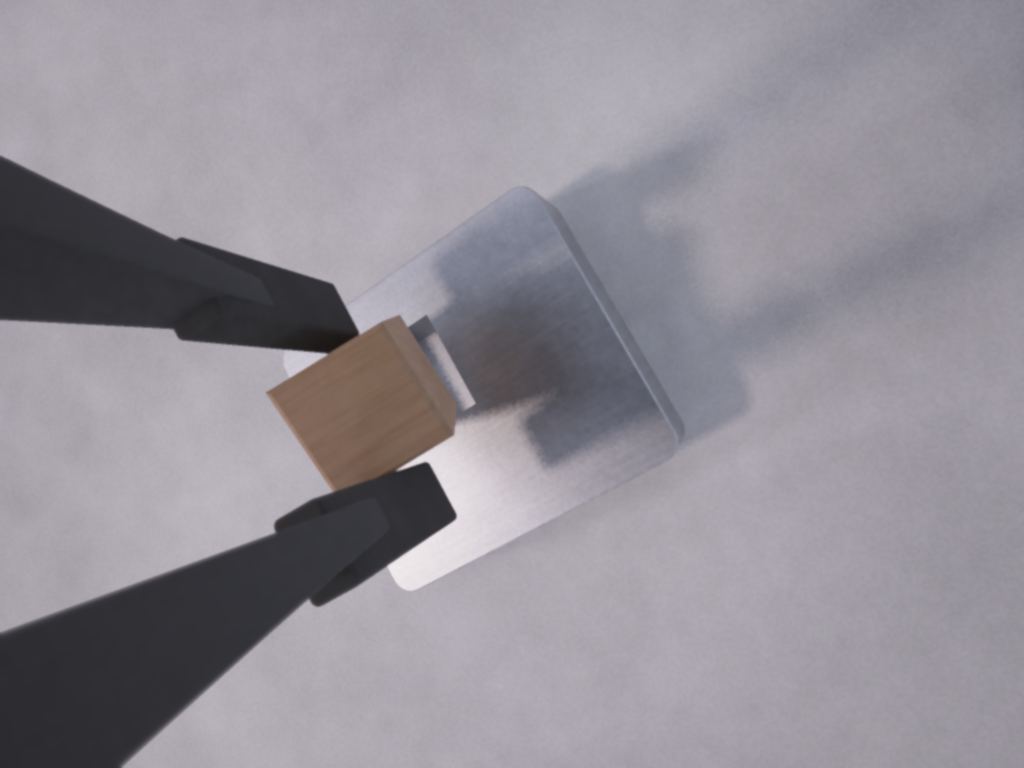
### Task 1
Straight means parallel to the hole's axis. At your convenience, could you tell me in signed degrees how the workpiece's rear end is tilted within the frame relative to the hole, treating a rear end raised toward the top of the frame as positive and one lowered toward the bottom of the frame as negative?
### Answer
-7°

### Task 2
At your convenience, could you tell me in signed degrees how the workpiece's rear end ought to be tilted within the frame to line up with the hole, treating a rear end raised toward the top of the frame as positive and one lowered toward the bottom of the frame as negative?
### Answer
+7°

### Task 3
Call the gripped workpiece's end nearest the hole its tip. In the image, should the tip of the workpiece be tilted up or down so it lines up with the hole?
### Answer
down

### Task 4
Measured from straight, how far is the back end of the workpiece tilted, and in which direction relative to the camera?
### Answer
21°, toward the camera

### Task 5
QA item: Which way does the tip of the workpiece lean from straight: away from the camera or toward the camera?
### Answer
The tip leans 21° away from the camera.
